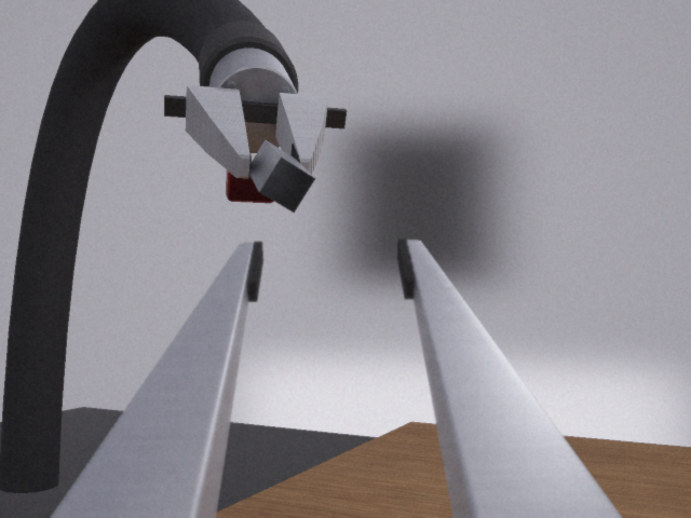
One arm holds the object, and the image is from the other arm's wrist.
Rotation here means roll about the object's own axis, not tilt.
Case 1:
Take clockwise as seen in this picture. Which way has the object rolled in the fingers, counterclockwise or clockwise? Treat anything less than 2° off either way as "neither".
clockwise
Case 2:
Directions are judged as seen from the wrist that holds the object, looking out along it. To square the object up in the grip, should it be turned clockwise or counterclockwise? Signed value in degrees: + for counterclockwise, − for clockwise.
-28
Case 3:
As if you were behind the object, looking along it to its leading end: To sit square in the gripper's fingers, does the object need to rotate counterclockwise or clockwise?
clockwise
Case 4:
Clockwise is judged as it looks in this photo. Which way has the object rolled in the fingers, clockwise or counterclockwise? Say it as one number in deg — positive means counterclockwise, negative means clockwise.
-28
